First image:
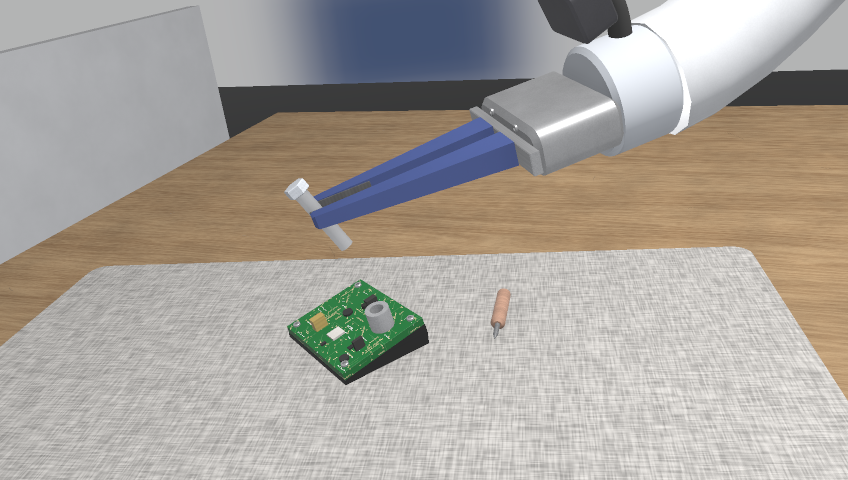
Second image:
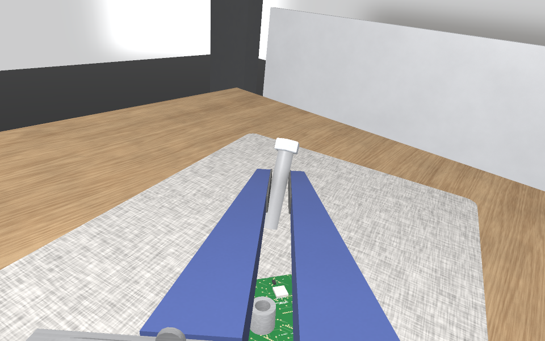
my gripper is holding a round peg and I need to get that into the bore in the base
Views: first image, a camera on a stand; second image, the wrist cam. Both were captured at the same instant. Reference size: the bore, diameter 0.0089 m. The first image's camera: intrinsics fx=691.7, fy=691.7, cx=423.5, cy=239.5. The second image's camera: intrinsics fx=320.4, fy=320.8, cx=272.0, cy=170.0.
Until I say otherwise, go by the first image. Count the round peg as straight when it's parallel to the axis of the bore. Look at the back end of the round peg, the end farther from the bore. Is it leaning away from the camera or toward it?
Away
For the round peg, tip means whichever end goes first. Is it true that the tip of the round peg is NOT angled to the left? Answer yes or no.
yes
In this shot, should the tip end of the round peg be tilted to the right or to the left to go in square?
It should be tilted to the left.
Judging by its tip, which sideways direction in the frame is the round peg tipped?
Right
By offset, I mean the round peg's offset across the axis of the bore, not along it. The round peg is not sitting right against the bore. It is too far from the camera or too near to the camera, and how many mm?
Too far from the camera, by 1 mm.
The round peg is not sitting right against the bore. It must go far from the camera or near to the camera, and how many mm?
Near to the camera, by 1 mm.
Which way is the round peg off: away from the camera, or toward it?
away
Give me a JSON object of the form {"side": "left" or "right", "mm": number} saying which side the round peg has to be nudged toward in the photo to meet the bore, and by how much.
{"side": "right", "mm": 3}
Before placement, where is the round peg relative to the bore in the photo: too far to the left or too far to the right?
It's too far to the left.
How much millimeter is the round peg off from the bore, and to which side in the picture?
3 mm to the left
